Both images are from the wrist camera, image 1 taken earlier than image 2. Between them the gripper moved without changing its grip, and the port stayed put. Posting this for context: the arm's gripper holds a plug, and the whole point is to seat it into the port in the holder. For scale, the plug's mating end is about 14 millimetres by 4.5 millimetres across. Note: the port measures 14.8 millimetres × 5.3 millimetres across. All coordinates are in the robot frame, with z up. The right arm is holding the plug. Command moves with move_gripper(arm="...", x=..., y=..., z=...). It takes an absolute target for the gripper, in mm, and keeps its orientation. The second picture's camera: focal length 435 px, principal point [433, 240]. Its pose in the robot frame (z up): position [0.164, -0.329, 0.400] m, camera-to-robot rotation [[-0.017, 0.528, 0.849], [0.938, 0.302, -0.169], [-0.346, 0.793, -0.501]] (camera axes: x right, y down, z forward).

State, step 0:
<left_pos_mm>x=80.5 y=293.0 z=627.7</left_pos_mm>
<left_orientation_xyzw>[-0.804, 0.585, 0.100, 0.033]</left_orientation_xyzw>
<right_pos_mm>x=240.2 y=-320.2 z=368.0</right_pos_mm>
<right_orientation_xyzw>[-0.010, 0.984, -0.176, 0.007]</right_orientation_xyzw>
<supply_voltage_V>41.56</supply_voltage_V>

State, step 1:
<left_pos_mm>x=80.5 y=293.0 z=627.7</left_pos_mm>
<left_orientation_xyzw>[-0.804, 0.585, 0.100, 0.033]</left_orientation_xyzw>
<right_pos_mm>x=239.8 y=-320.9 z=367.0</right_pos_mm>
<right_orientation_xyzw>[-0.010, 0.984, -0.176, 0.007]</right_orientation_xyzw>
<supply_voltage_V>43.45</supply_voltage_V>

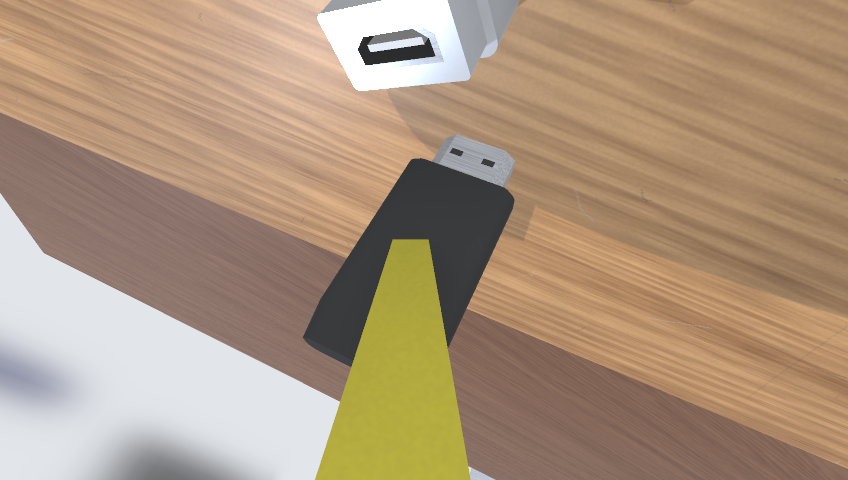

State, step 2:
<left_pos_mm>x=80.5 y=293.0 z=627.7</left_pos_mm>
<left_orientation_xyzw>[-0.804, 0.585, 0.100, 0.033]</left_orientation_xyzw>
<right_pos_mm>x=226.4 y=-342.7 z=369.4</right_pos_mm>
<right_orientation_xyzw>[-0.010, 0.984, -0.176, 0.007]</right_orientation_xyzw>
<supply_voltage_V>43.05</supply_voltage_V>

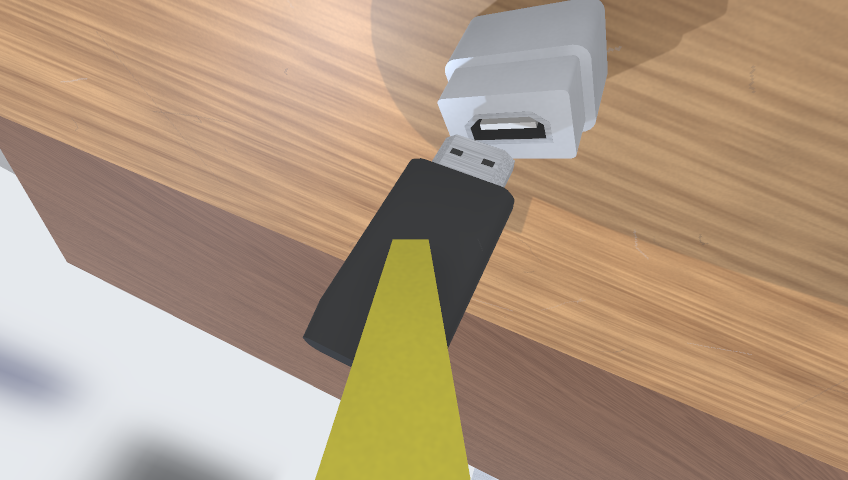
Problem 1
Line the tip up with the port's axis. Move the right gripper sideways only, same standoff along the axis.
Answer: move_gripper(arm="right", x=225.1, y=-339.4, z=369.4)
